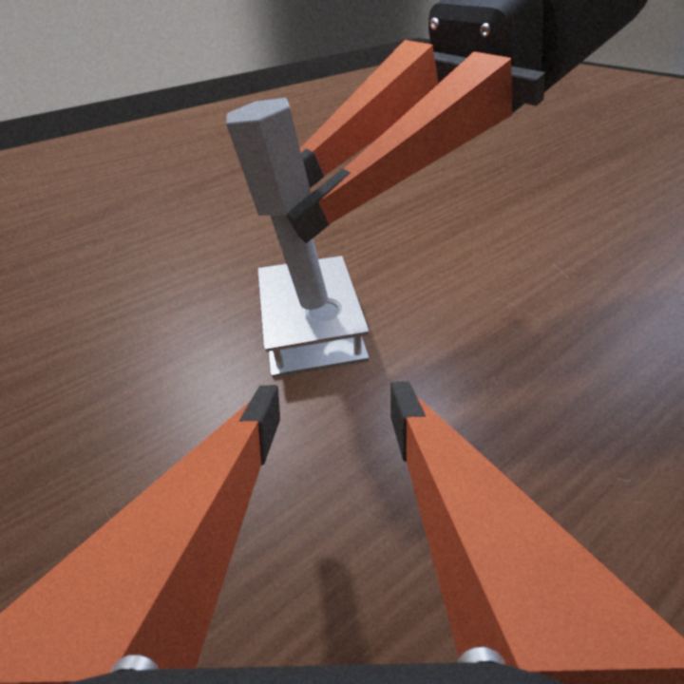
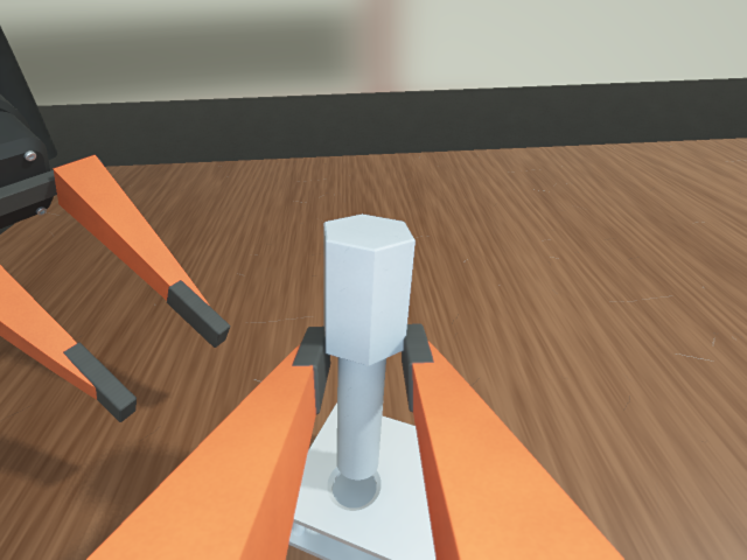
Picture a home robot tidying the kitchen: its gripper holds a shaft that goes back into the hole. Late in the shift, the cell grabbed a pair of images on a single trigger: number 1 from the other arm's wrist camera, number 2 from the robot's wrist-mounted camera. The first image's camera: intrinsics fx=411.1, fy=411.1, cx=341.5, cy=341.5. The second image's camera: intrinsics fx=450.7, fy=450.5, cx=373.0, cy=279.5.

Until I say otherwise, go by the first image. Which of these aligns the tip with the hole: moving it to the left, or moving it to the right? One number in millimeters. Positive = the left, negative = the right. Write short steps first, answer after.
Tip at (313, 300), hole at (323, 308)
Gap along the axis ≈ 8.0 mm
Pushed straight in, it lands at (315, 310)
Its miss has a component of 8.6 px to the left
Scale that way ≈ 1.65 px/mm
Offset = 8.6 / 1.65 = 5.2 mm
=> -5.2

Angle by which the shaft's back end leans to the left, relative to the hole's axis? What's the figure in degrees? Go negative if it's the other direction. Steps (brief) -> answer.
Tip at (313, 300)
50 mm back along its center line: (291, 224)
If it were straight, that would be at (304, 222)
The difference has a component of 13.6 px to the left
At about 1.98 px/mm, that's 13.6 / 1.98 = 6.9 mm
Its back end leans asin(6.9 / 50) = 8° that way, so its tip points to the right
=> 8

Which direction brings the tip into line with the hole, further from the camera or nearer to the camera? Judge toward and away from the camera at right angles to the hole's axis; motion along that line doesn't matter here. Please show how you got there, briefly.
The first image: tip at (313, 300), hole at (323, 308)
The second image: tip at (357, 462), hole at (354, 484)
Let g be the gap along the axis, d the offset away from the first image's camera, and s the offset to the right in the first image
s ≈ -5.2 mm
In the first image it looks 5.6 mm out along the axis: 0.77 g + 0.63 d + 0.01 s = 5.6
In the second image it looks 8.2 mm out along the axis: 0.53 g - 0.47 d - 0.71 s = 8.2
Solving: g = 7.9 mm, d = -0.7 mm
=> Further
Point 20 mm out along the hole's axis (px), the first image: (320, 281)
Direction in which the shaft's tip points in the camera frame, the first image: [0.18, 0.70, 0.69]
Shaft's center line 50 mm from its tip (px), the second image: (361, 366)
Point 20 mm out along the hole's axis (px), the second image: (351, 455)
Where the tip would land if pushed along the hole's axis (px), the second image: (358, 473)
